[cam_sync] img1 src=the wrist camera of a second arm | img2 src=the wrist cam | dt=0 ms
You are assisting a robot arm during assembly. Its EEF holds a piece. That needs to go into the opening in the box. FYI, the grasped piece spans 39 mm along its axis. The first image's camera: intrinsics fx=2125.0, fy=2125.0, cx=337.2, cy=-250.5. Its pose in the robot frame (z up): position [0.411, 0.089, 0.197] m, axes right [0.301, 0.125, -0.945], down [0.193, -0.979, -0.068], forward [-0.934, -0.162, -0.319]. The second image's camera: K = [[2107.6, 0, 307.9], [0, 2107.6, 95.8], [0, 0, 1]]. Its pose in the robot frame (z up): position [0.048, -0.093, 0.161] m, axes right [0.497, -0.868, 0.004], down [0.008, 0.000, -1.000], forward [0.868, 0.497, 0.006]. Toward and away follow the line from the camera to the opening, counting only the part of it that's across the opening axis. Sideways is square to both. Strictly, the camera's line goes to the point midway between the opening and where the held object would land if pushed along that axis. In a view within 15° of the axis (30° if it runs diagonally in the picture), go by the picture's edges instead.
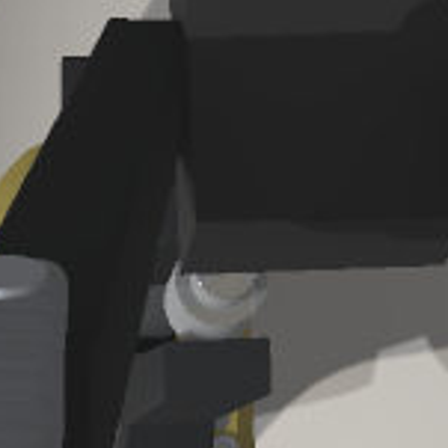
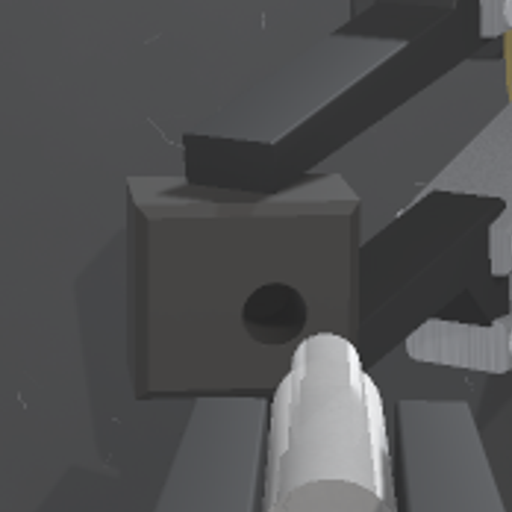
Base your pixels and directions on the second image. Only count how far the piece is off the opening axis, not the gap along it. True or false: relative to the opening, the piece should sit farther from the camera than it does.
True
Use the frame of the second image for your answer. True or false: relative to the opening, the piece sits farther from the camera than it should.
False
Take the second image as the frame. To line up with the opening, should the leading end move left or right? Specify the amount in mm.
2.2 mm left
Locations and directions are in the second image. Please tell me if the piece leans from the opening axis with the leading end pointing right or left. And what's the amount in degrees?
9° right
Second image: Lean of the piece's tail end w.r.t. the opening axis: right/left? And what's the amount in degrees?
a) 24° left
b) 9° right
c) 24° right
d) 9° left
d
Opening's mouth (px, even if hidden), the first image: (320, 161)
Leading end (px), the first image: (227, 266)
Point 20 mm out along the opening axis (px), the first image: (290, 225)
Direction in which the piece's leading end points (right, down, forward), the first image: [0.10, -0.33, -0.94]
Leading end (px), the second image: (325, 364)
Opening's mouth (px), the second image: (274, 315)
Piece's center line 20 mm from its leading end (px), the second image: (328, 447)
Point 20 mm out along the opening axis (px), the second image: (301, 368)
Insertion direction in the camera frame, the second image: [-0.15, -0.17, 0.97]
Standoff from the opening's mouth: 34.0 mm
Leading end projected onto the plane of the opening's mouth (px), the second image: (276, 274)
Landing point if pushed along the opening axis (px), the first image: (266, 164)
